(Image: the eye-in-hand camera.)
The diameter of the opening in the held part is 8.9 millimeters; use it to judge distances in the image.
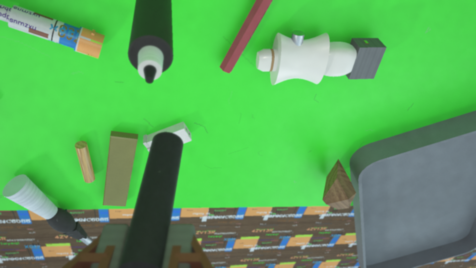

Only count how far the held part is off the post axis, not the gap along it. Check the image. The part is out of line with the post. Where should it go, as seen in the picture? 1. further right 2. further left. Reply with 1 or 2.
2

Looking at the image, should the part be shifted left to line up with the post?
Yes

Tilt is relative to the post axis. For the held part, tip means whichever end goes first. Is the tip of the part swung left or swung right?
It's swung right.

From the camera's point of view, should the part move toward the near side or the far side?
Toward the near side.
